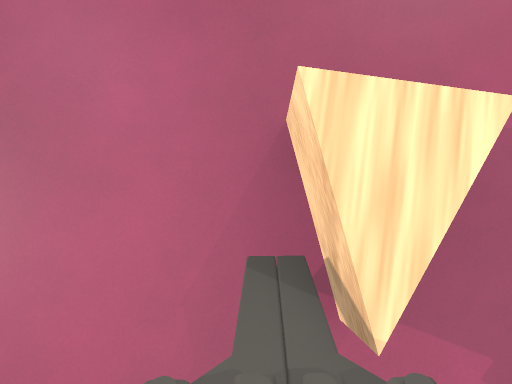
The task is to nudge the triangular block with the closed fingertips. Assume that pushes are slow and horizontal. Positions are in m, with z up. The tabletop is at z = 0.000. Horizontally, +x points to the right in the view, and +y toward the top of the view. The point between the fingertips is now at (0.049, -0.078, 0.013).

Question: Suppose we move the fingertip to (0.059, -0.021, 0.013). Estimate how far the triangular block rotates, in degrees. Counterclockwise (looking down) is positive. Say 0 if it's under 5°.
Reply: -9

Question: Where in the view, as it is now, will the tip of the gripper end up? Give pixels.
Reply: (308, 75)

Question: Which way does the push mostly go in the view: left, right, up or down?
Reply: up

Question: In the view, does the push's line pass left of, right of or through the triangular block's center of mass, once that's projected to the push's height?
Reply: Left of it
